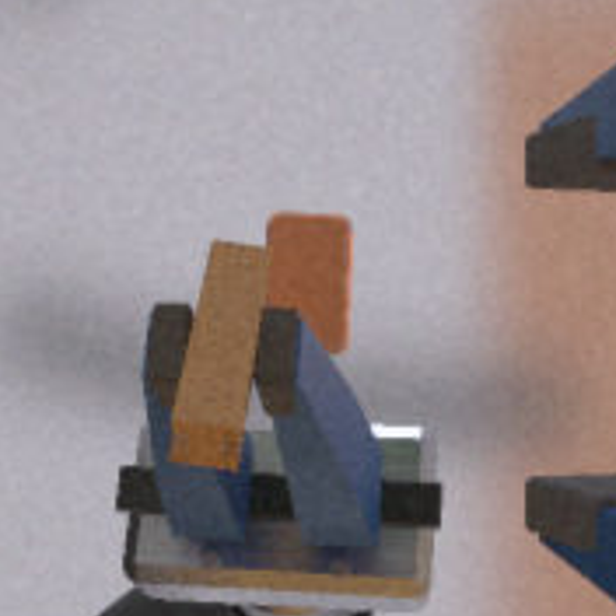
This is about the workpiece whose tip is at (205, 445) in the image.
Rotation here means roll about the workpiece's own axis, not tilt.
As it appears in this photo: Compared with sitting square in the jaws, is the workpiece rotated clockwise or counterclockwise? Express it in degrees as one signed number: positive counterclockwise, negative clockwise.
-8
